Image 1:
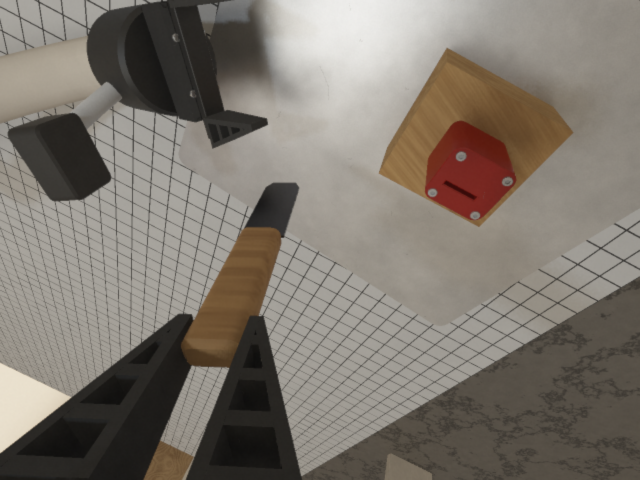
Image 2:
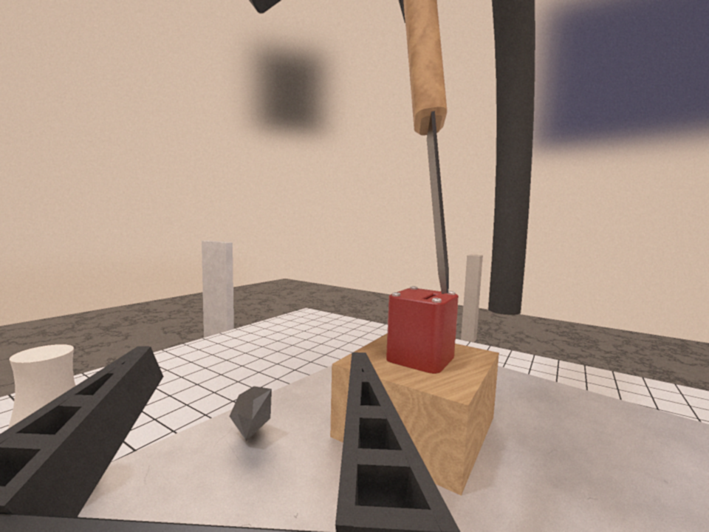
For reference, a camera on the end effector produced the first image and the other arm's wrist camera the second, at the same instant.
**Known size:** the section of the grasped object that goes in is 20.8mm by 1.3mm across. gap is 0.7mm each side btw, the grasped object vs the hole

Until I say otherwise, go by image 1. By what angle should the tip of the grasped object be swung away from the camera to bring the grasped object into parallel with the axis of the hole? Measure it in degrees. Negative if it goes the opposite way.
-10
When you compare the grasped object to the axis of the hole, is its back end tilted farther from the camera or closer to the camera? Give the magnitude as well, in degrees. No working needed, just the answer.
Closer, 10°
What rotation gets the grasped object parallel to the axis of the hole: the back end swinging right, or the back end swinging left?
Left
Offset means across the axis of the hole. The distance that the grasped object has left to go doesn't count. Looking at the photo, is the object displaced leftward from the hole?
Yes
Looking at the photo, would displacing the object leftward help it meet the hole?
No
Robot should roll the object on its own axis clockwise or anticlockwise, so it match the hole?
clockwise
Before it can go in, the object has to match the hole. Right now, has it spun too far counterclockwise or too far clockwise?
counterclockwise
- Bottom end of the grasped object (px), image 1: x=284, y=183
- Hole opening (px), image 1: x=460, y=190
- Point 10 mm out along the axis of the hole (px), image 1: x=460, y=199
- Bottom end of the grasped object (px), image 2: x=444, y=293
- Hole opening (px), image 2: x=430, y=296
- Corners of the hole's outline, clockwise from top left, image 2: x=422, y=298, x=433, y=293, x=437, y=293, x=426, y=299
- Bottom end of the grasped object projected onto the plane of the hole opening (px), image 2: x=441, y=354
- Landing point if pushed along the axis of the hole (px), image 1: x=296, y=166
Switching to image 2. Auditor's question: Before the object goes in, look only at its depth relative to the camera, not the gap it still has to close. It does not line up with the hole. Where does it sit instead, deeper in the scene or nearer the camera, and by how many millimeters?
Nearer the camera, 107.8 mm
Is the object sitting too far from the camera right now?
No
